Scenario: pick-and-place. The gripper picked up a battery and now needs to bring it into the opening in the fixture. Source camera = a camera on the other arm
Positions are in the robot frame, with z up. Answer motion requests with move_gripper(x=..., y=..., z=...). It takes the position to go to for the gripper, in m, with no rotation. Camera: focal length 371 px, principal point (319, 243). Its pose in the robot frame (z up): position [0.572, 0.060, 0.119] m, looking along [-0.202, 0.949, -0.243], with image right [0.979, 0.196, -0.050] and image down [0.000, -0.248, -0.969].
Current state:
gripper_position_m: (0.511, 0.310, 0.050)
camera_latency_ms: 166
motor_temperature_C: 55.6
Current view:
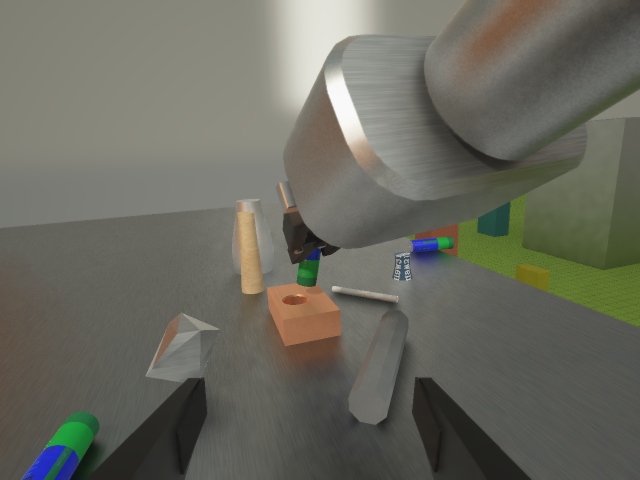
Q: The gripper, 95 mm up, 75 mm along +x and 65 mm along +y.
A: move_gripper(x=0.586, y=0.375, z=0.145)
